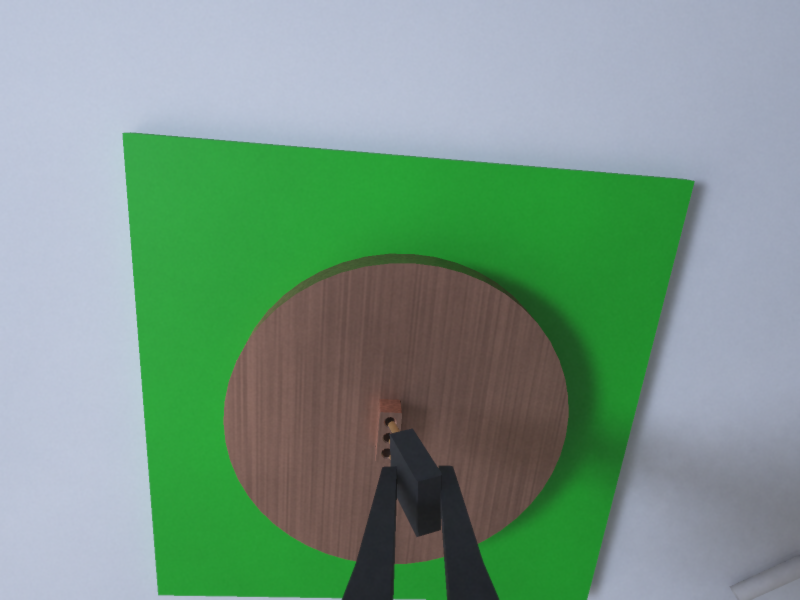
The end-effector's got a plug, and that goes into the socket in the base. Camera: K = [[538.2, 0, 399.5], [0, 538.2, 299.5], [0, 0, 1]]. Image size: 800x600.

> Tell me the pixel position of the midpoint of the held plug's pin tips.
(392, 440)
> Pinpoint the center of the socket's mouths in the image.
(388, 438)
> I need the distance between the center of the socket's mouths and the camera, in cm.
15.6 cm
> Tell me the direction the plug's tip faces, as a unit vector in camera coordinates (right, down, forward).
[-0.34, -0.34, 0.88]
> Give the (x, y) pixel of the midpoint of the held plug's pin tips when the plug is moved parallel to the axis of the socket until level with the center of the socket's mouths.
(391, 425)
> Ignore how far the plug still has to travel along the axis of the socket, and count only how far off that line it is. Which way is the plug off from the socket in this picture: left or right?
right
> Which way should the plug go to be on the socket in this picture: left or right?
left
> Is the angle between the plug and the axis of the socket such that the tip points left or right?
left
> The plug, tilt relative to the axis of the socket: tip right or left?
left
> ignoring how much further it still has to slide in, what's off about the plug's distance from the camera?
it's too close
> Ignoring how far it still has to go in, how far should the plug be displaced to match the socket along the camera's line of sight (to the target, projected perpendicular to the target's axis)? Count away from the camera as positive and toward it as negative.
+4.1 mm
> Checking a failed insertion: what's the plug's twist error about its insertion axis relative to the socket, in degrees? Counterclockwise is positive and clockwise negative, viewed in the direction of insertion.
7°
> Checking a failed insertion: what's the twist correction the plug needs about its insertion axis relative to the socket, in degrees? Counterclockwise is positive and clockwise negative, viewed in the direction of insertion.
-7°
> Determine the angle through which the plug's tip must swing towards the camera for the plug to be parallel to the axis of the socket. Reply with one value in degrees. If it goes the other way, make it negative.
-3
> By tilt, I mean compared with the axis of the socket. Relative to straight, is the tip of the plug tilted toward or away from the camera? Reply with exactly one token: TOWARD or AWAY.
TOWARD
